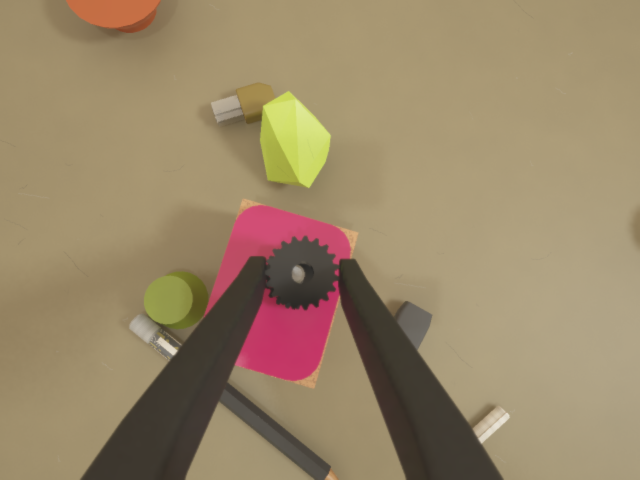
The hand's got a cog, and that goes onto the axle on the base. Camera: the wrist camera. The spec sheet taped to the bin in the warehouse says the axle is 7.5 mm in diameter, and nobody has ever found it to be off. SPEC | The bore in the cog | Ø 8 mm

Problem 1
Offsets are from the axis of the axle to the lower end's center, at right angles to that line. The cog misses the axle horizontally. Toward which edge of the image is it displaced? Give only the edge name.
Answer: right
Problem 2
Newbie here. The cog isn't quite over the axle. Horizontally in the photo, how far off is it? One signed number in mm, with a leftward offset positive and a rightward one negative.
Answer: -3.0 mm
